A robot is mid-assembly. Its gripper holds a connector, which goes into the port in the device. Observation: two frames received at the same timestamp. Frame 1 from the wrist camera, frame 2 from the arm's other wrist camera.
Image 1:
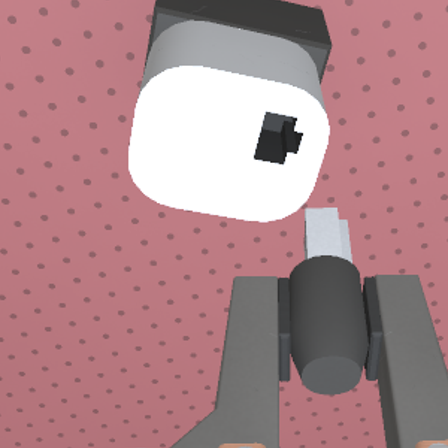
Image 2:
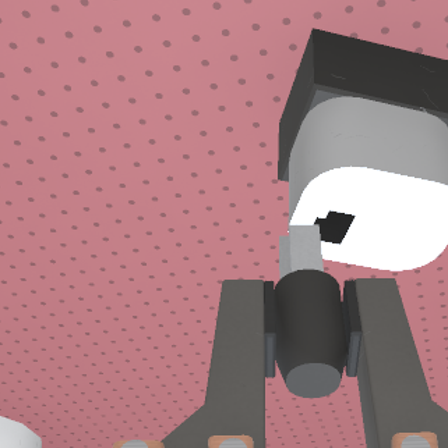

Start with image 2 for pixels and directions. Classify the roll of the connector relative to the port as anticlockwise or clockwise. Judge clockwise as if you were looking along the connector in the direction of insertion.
anticlockwise
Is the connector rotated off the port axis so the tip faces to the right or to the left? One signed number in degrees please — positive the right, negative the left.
-2.8
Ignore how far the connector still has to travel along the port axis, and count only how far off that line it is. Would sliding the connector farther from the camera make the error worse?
No
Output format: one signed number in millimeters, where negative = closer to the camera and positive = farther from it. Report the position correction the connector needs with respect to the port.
13
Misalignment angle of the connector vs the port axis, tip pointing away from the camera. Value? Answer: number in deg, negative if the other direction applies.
6.8
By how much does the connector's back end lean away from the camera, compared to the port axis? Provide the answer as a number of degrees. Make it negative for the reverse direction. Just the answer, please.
-6.8
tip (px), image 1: x=320, y=227
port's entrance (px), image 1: x=275, y=138
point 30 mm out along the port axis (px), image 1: x=282, y=218
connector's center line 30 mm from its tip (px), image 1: x=328, y=342
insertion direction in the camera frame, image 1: [-0.06, -0.55, 0.83]
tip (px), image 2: x=303, y=243
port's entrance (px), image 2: x=335, y=227
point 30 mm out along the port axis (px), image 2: x=340, y=328
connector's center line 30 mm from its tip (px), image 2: x=311, y=350
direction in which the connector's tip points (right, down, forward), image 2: [-0.02, -0.65, 0.76]
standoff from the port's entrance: 16 mm
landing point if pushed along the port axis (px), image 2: x=302, y=192
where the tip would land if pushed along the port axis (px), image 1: x=313, y=187
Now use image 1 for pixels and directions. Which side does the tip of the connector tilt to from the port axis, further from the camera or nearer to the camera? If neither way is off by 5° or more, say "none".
nearer
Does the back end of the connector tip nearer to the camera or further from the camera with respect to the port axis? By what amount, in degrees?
further, 6.7°
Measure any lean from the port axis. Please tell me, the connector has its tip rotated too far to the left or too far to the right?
Too far to the right.
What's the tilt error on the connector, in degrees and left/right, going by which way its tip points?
3.0° right
